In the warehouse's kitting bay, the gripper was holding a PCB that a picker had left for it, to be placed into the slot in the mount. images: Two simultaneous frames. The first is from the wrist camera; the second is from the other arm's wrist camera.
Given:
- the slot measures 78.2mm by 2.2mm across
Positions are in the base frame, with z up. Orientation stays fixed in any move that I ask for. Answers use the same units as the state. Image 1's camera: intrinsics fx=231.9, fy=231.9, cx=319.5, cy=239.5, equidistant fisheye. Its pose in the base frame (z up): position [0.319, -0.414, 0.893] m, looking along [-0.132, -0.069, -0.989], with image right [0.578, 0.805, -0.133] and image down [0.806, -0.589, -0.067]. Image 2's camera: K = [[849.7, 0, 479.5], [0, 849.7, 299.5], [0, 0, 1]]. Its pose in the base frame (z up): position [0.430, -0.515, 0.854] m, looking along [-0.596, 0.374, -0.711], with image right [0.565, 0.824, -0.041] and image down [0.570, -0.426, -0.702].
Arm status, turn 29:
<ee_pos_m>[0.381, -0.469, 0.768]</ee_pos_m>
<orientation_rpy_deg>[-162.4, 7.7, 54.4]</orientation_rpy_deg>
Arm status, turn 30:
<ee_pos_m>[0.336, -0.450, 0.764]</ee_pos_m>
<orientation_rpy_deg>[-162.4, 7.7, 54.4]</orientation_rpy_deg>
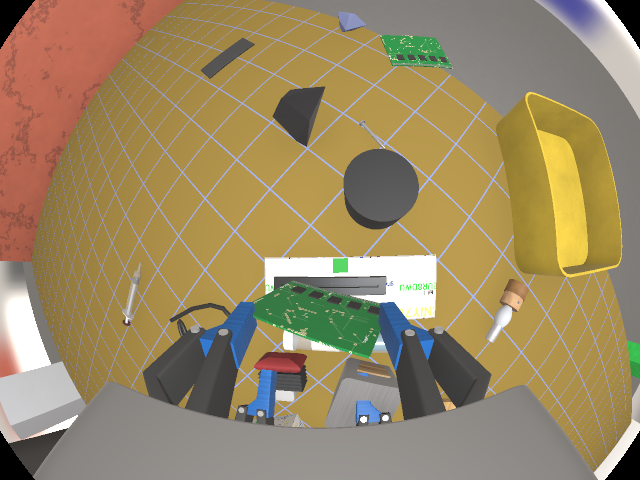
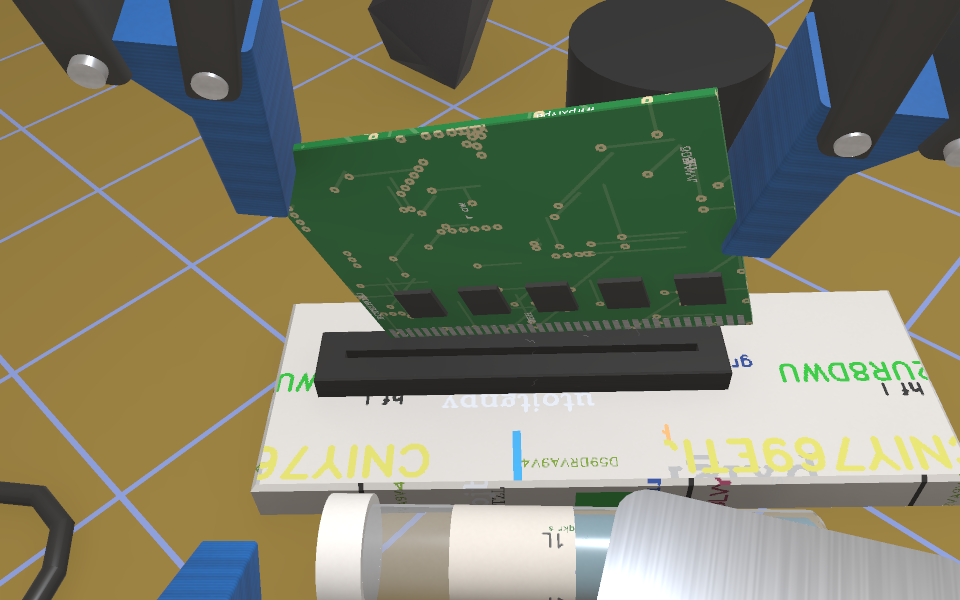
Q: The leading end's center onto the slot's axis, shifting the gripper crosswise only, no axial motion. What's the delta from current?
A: [-0.008, -0.004, 0.000]
